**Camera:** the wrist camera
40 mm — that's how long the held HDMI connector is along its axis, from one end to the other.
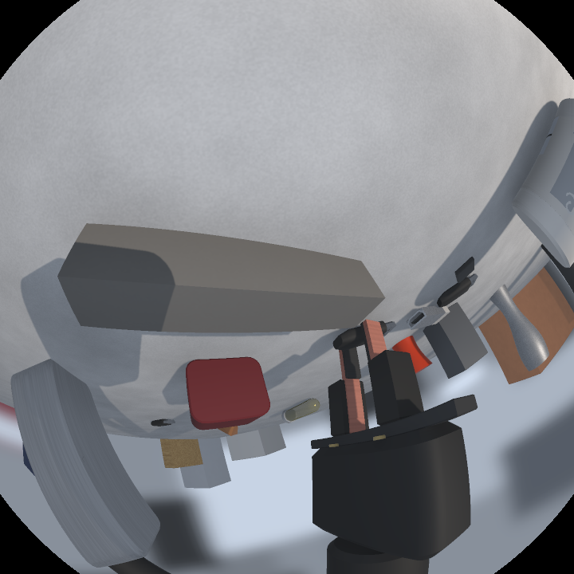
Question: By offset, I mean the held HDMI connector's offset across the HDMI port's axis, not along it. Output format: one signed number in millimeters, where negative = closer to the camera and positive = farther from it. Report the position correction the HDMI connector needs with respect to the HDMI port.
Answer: -5
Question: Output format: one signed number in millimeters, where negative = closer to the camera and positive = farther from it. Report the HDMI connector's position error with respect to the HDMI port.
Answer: 5
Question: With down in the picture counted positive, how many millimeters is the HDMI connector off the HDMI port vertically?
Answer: 3 mm
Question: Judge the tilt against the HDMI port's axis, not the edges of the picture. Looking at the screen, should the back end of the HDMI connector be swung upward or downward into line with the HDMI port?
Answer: upward
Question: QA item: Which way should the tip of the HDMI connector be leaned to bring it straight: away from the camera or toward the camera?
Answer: The tip should be leaned 8° away from the camera.
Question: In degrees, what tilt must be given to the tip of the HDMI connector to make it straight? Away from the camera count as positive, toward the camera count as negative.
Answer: +8°
